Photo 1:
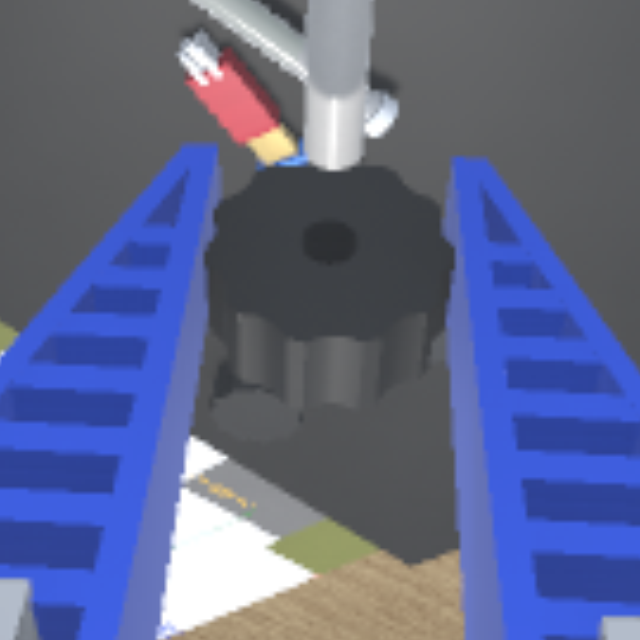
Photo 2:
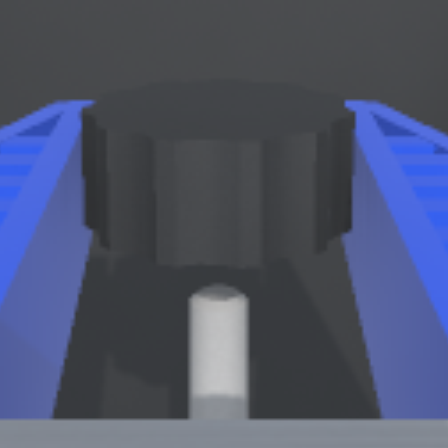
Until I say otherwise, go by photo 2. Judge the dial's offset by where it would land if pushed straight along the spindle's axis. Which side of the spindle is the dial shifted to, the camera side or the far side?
The camera side, 4.3 mm.
